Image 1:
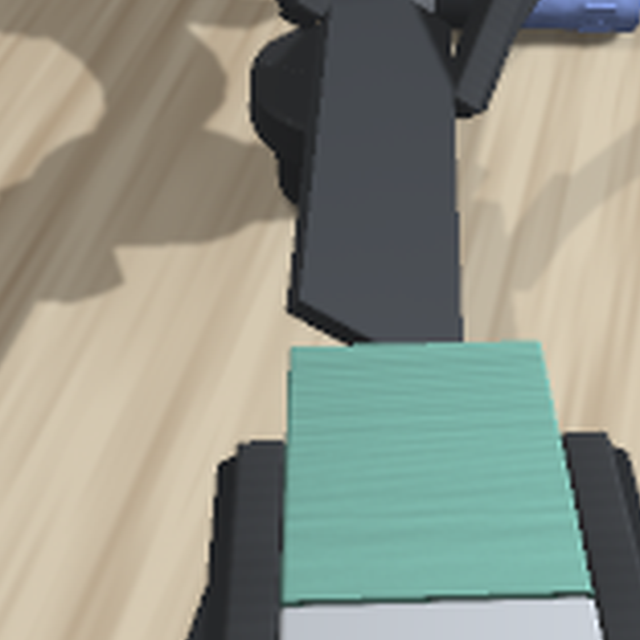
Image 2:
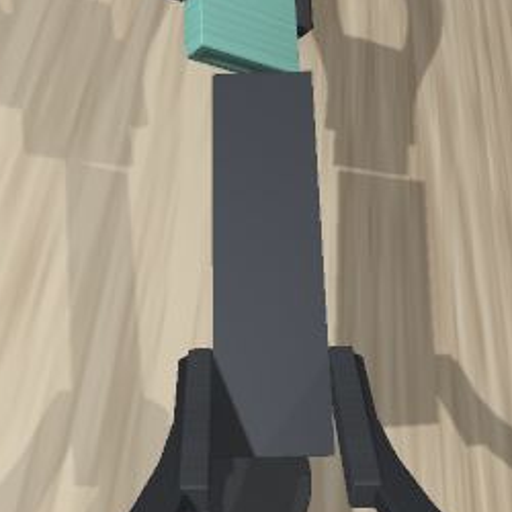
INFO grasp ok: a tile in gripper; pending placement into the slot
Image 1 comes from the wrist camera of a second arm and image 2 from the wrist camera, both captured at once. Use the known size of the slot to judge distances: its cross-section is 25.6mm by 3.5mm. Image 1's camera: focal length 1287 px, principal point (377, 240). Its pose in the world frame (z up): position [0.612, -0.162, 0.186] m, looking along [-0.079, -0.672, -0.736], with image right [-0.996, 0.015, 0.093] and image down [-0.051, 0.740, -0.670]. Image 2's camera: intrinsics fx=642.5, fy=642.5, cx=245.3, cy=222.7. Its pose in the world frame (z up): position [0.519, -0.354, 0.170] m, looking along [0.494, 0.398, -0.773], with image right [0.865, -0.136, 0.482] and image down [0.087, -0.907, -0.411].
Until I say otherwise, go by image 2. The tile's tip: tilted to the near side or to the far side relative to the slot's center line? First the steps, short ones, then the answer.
If it were straight, the tile would be seen about 63° from end-on
It's seen about 59° from end-on
Its tail end leans 63 - 59 = 4° to the near side, so its tip points to the far side
Answer: Far side
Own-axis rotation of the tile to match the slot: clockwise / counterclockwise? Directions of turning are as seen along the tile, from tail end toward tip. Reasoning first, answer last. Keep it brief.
Across its tip, its midline runs from (212, 77) to (311, 73)
Matched to the slot, that would run from (220, 60) to (299, 89)
So it's rolled about 37° counterclockwise
Answer: Clockwise
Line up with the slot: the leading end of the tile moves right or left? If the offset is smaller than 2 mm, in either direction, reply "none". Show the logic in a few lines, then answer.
Tip at (261, 75), slot at (244, 67)
Gap along the axis ≈ 1.5 mm
Pushed straight in, it lands at (261, 70)
Its miss has a component of 16.6 px right
Scale that way ≈ 3.99 px/mm
Offset = 16.6 / 3.99 = 4.2 mm
Answer: Left
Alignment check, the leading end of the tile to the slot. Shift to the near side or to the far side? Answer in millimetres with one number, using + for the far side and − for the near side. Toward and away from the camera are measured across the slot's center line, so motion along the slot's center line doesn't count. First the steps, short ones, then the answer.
Image 2: tip at (261, 75), slot at (244, 67)
Image 1: tip at (377, 352), slot at (414, 366)
Let g be the gap along the axis, d the offset away from image 2's camera, and s the offset to the right in image 2
s ≈ 4.2 mm
In image 2 it looks 2.2 mm out along the axis: 0.89 g + 0.46 d - 0.01 s = 2.2
In image 1 it looks 2.0 mm out along the axis: 0.67 g - 0.55 d + 0.49 s = 2.0
Solving: g = 1.5 mm, d = 1.9 mm
Answer: -1.9
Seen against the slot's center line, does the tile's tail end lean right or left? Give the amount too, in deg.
1° left
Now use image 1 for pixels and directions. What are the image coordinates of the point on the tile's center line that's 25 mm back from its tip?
(382, 224)
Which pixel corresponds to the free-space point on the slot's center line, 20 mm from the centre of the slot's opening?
(406, 265)
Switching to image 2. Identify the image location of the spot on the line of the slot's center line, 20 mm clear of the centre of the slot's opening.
(247, 142)
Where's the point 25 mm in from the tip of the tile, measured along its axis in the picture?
(264, 167)
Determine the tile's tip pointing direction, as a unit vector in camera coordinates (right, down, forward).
[-0.02, -0.95, 0.31]
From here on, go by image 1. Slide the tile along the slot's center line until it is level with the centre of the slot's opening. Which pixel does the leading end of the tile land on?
(377, 361)
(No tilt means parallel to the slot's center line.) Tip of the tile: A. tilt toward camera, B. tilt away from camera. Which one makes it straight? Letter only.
A
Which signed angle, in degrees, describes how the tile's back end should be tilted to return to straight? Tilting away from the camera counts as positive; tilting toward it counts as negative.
+3°
